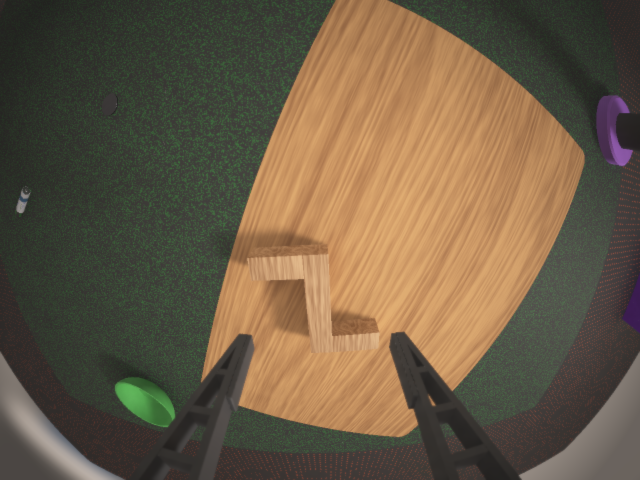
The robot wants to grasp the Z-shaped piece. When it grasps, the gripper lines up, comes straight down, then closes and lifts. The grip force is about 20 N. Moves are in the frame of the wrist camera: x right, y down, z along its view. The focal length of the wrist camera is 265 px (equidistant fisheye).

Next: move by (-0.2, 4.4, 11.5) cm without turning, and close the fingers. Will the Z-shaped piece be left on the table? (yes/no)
yes
